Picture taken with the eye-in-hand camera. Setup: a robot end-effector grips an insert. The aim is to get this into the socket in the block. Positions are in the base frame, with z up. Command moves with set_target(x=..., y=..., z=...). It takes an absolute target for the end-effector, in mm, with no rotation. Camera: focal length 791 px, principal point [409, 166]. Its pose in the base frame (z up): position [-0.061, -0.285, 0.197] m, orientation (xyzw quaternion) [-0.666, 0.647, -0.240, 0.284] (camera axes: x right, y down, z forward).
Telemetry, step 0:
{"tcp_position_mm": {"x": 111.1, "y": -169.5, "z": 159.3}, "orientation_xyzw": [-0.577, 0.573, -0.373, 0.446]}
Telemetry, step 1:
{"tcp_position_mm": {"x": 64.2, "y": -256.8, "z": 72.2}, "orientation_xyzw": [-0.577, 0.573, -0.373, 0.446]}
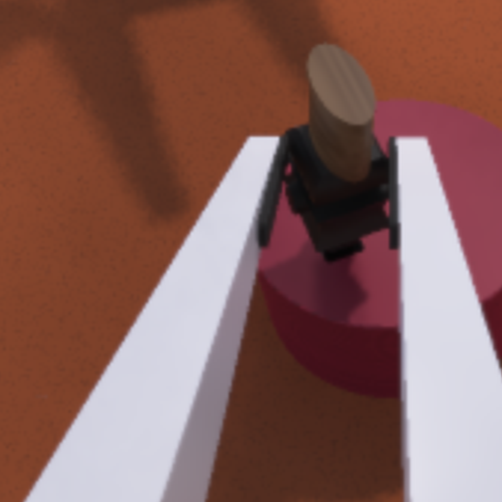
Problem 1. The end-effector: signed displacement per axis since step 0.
{"x": -46.9, "y": -87.3, "z": -87.1}

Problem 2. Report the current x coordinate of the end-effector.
64.2 mm

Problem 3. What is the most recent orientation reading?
[-0.577, 0.573, -0.373, 0.446]
